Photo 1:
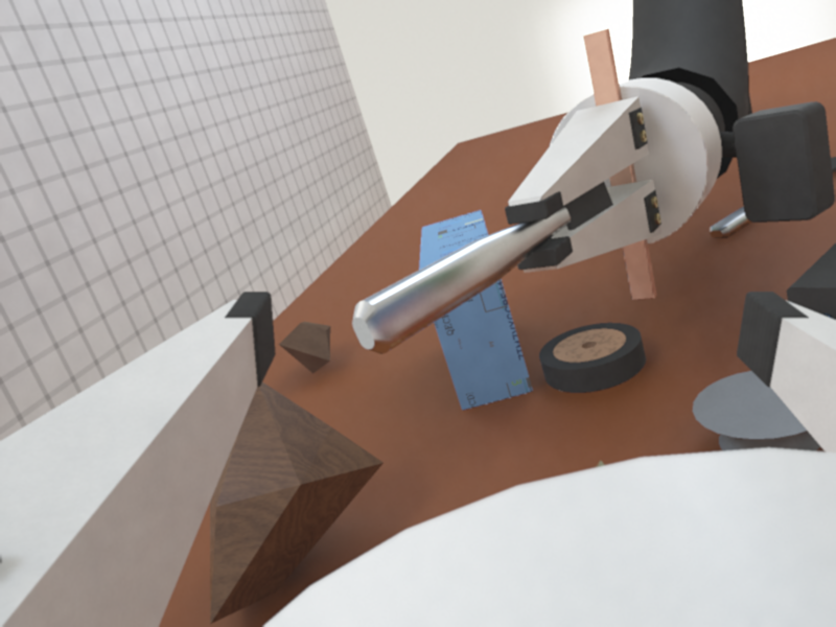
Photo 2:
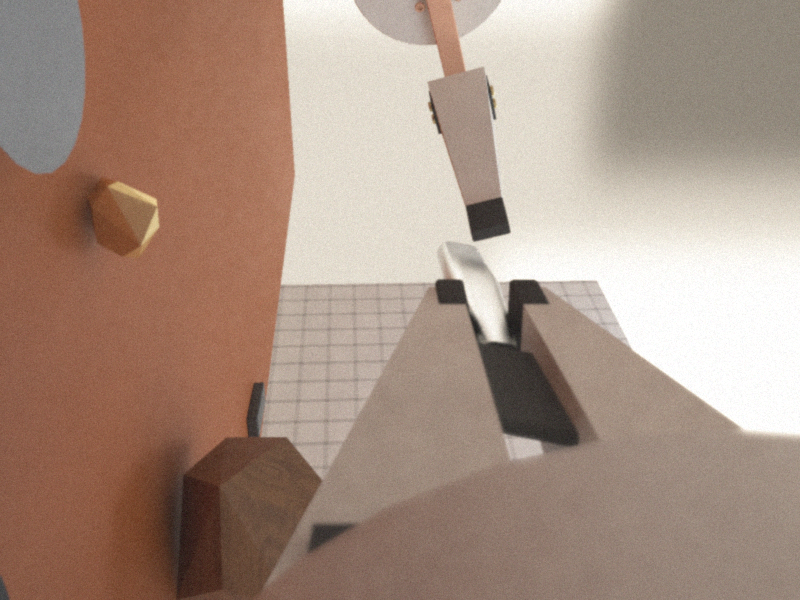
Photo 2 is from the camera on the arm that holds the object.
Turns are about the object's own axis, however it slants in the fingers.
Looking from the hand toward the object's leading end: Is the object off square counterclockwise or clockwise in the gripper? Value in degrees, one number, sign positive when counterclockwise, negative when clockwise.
-12
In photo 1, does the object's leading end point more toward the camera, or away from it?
toward
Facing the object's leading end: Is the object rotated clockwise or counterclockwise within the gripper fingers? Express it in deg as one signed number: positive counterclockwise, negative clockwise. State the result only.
+12
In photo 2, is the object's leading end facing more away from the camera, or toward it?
away
